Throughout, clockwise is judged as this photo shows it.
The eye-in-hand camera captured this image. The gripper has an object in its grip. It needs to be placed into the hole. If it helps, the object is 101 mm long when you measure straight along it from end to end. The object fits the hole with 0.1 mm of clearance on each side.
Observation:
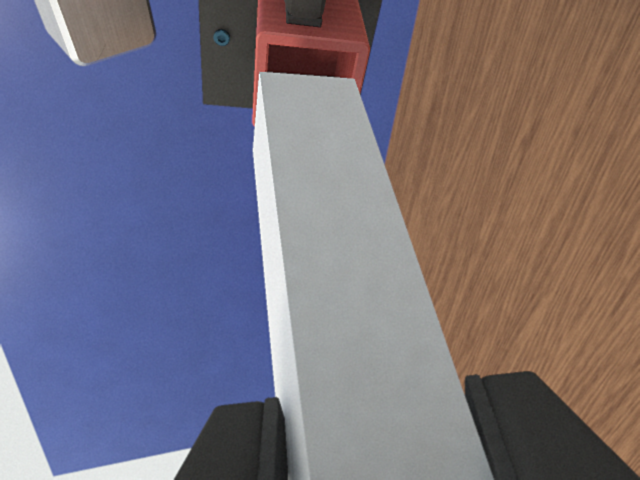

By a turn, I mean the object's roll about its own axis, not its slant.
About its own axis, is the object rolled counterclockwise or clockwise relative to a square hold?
Clockwise
